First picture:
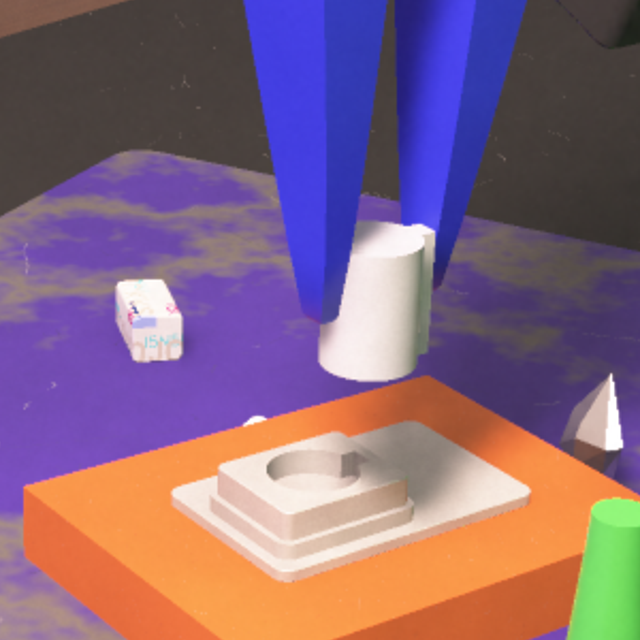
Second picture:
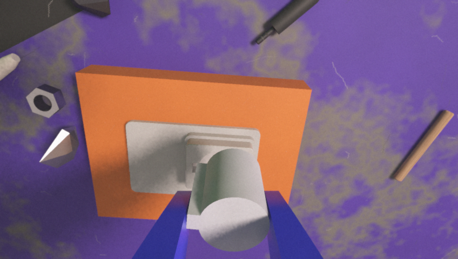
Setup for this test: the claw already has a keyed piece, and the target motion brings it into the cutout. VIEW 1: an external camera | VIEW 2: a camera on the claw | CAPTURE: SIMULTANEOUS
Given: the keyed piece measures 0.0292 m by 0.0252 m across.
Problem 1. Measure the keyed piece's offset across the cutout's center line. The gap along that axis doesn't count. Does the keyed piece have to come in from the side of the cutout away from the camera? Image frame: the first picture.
No
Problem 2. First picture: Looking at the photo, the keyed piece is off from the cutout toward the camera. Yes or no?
Yes
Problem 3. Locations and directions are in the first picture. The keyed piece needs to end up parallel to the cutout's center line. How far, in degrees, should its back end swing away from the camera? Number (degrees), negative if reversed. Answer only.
0.0
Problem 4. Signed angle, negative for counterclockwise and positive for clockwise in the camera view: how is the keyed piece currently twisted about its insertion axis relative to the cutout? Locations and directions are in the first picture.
2.7°
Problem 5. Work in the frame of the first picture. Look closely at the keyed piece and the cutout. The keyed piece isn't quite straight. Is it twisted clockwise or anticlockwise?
clockwise
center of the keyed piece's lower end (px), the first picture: (367,360)
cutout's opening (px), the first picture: (313,470)
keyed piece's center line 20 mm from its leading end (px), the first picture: (371,288)
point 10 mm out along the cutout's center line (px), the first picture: (315,437)
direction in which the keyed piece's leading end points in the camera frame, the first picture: [-0.05, 0.90, 0.43]
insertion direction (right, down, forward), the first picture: [-0.05, 0.90, 0.43]
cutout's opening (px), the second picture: (218,169)
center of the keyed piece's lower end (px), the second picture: (232,172)
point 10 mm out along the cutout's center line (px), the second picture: (217,178)
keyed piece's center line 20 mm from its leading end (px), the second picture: (233,201)
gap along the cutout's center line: 46 mm
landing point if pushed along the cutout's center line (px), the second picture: (231,129)
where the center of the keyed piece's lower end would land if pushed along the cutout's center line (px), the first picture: (358,518)
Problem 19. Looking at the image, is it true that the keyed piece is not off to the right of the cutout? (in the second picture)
No
